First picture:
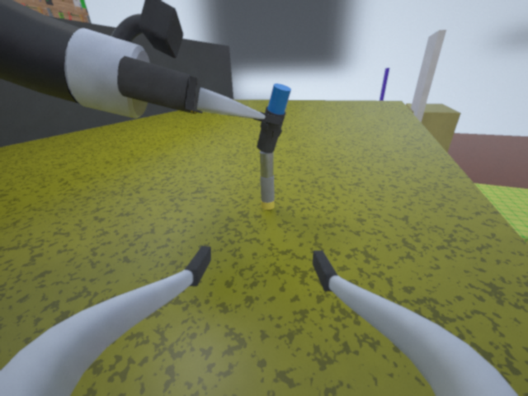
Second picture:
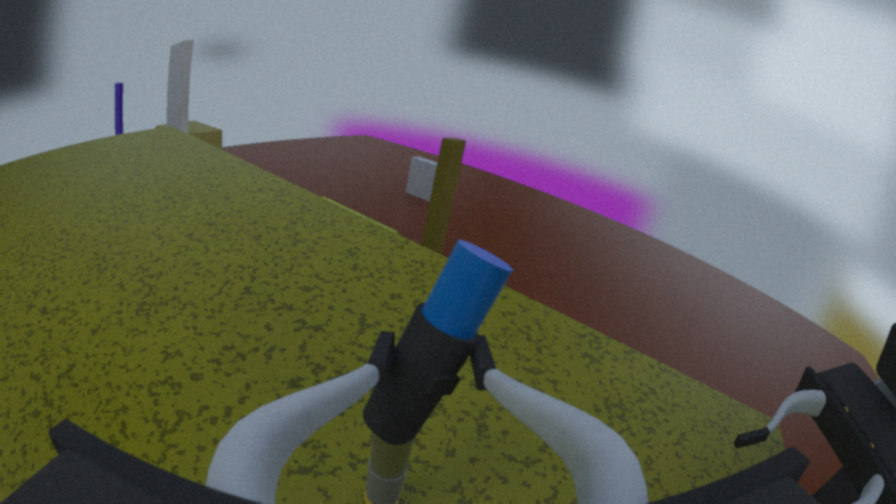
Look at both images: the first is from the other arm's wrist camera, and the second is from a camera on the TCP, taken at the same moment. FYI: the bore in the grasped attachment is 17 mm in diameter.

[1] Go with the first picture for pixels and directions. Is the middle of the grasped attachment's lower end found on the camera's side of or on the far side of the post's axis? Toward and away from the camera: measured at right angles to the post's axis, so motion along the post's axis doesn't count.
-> far side
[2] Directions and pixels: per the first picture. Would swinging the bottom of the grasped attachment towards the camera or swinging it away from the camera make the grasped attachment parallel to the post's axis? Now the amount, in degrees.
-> 14° towards
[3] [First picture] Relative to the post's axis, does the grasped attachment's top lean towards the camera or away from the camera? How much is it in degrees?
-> 14° towards
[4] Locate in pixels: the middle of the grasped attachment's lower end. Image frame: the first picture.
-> (265, 148)
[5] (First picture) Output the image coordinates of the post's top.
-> (266, 151)
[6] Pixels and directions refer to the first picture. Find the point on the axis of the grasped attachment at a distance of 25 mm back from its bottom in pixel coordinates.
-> (270, 129)
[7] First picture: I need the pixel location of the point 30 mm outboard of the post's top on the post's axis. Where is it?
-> (265, 126)
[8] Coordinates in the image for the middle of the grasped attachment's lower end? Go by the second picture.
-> (389, 422)
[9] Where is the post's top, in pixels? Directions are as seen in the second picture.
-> (395, 427)
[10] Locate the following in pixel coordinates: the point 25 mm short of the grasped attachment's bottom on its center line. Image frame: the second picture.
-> (418, 373)
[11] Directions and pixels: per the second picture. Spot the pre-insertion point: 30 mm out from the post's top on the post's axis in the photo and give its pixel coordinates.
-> (405, 376)
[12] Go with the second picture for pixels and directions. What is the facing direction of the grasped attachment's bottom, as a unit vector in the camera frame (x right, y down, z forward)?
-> [-0.45, 0.87, 0.21]
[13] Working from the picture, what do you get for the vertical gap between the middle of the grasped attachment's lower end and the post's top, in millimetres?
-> 4
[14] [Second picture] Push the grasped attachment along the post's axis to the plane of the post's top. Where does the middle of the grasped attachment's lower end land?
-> (388, 427)
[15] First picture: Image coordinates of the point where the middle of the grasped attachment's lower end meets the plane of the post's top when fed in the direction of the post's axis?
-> (265, 151)
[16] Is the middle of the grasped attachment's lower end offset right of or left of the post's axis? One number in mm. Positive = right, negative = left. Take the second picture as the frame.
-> -2
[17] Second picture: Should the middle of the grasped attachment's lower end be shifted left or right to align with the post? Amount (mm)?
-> 2 mm right
